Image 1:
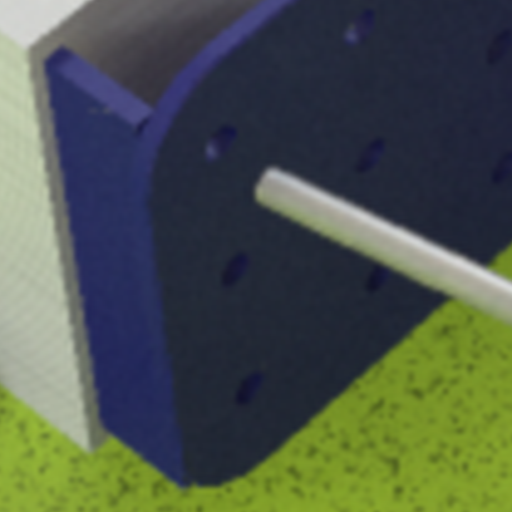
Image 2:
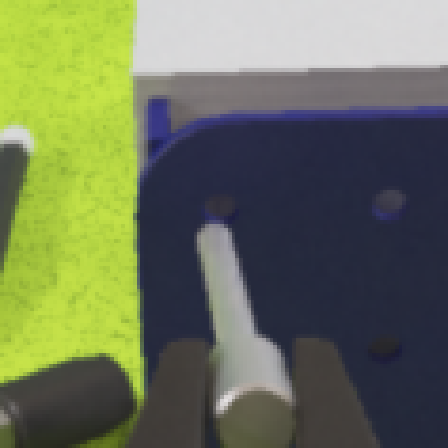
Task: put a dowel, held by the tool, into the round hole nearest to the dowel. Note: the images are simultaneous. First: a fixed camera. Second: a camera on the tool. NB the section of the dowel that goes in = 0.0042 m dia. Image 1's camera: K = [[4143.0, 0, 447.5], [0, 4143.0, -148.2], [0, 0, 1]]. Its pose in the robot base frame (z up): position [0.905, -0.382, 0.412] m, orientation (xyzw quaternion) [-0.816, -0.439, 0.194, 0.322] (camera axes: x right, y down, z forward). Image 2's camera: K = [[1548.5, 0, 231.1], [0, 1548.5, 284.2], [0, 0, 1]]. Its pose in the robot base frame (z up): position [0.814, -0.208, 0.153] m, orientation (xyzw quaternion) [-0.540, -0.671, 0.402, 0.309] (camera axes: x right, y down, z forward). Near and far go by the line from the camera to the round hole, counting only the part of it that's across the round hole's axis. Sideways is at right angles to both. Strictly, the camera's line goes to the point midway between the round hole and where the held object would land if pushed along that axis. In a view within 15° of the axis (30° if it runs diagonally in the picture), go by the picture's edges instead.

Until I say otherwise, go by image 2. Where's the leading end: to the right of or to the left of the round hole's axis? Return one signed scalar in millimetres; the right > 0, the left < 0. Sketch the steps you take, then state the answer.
Leading end at (214, 238), round hole at (221, 210)
Gap along the axis ≈ 8.6 mm
Pushed straight in, it lands at (213, 209)
Its miss has a component of 7.9 px to the left
Scale that way ≈ 7.51 px/mm
Offset = 7.9 / 7.51 = 1.1 mm
Answer: -1.1

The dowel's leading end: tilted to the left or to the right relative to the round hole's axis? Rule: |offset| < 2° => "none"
left

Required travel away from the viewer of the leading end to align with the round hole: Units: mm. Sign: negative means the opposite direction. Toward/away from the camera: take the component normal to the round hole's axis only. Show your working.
Image 2: leading end at (214, 238), round hole at (221, 210)
Image 1: leading end at (269, 186), round hole at (220, 142)
Let g be the gap along the axis, d the offset away from image 2's camera, and s the offset to the right in image 2
s ≈ -1.1 mm
In image 2 it looks 3.6 mm out along the axis: 0.44 g + 0.9 d + 0.01 s = 3.6
In image 1 it looks 7.2 mm out along the axis: 0.87 g + 0.44 d + 0.23 s = 7.2
Solving: g = 8.7 mm, d = -0.2 mm
Answer: +0.2

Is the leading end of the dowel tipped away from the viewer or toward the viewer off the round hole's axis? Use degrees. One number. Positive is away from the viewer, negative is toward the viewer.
+11
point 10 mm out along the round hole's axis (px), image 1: (285, 188)
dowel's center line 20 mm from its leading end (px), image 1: (405, 251)
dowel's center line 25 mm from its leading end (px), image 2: (228, 301)
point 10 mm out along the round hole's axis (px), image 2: (222, 245)
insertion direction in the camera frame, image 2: [-0.03, -0.48, 0.87]
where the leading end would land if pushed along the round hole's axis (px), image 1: (214, 146)

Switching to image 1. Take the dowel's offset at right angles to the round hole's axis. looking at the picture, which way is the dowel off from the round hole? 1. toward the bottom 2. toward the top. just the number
1

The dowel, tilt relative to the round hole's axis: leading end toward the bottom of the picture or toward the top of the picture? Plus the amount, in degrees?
down, 8°

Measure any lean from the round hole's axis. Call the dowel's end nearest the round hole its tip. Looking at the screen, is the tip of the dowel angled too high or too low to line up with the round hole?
Too low
